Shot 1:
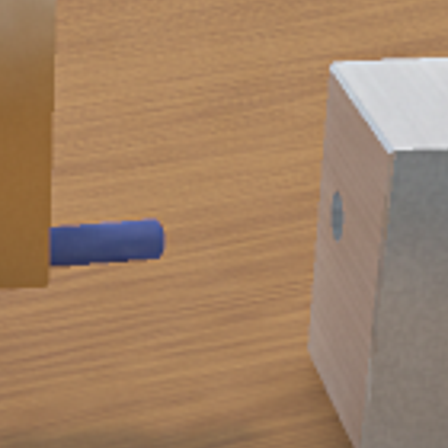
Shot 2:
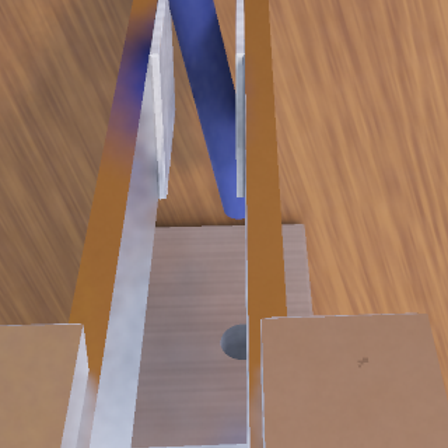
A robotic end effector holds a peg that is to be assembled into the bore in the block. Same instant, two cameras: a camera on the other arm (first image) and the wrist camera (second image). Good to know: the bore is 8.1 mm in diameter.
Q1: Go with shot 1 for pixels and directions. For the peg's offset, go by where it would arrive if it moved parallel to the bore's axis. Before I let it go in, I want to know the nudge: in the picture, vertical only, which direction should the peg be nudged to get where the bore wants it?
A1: Up

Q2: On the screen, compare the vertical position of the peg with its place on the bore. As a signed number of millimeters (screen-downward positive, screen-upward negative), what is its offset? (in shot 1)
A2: +2.3 mm

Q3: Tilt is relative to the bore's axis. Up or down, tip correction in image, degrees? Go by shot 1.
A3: Down 1.8°

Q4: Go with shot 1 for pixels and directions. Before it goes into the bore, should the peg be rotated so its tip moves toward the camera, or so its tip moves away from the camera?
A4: It should be rotated so its tip moves toward the camera.

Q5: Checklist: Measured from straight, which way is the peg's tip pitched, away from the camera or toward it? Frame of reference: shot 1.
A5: The tip is pitched 10.8° away from the camera.

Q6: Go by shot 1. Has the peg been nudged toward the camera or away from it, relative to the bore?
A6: Away from it

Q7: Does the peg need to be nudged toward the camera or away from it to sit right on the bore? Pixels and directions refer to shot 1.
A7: Toward it
